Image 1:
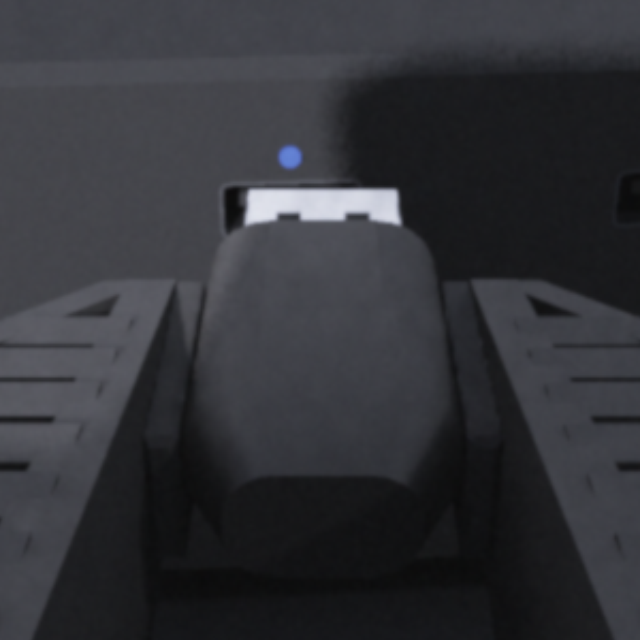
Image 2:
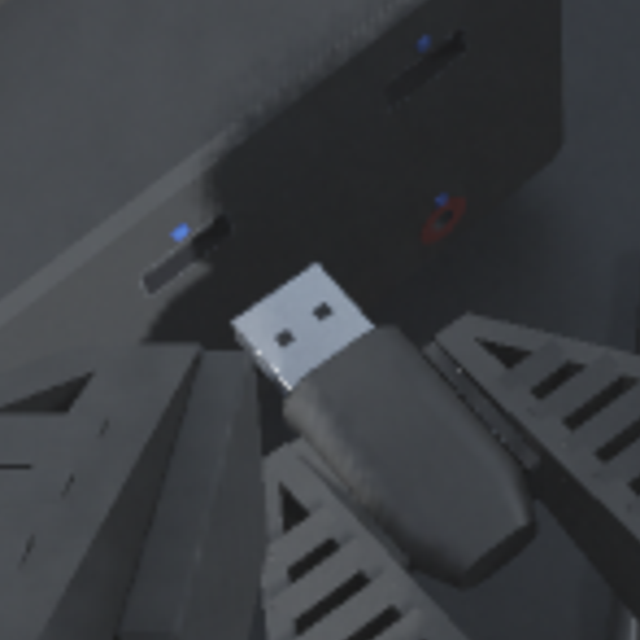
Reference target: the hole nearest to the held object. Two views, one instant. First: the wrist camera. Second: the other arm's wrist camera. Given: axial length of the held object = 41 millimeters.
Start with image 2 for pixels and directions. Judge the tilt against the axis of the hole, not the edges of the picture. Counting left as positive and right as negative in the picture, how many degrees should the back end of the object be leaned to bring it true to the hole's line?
-3°
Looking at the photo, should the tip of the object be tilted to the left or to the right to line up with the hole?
To the left.
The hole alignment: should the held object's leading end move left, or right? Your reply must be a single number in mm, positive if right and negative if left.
-4
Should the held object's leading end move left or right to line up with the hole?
Left
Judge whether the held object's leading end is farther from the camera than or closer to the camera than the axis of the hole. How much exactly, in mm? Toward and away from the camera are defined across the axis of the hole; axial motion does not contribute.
6 mm closer
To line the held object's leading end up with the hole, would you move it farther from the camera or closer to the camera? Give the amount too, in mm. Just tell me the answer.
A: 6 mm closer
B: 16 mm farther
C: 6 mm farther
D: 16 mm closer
C
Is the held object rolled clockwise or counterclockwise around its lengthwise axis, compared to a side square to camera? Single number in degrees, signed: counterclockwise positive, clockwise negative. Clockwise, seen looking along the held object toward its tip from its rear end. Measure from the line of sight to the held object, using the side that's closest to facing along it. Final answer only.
-13
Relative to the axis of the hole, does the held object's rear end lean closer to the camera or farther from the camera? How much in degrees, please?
2° closer
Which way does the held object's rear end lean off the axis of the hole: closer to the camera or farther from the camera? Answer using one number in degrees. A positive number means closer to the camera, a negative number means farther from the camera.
2
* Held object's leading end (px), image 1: (322,213)
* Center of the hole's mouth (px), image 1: (291,209)
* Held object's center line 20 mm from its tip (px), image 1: (322,335)
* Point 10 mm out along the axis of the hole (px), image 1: (296,257)
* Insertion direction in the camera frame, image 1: [-0.06, -0.52, 0.85]
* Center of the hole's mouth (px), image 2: (187,254)
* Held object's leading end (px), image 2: (276,300)
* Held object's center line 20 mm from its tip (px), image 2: (383,423)
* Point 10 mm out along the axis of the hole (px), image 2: (241,309)
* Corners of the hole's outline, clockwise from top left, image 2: (140,276), (225,210), (231,233), (148,297)
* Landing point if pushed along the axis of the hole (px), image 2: (191,215)
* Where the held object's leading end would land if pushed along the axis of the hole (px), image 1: (312,143)
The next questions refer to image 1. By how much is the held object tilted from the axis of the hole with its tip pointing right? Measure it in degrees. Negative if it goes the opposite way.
4
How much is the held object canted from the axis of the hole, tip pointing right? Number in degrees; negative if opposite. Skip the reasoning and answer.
4
